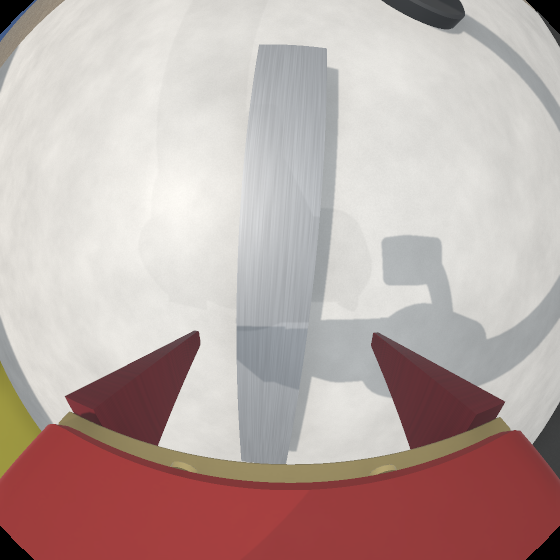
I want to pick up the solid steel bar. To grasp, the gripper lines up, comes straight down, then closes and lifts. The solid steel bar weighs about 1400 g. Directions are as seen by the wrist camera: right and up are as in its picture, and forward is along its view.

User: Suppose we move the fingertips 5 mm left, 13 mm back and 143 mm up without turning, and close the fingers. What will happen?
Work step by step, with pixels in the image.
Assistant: Open fingertips: (203, 77) and (349, 73)
Their height above the table: 6 mm
Way in: clear.
The fingers overlap it by 11 mm from their tips.
Width at the pads: 35 mm
Once gripped, the pads press on it head-on.
Weight: about 1400 g
Center of mass: (274, 299), 128 mm horizontally from the middle of where it's gripped
That's more twist than the pads can resist.
Answer: It swings in the fingers, since they grip too far from its center of mass.
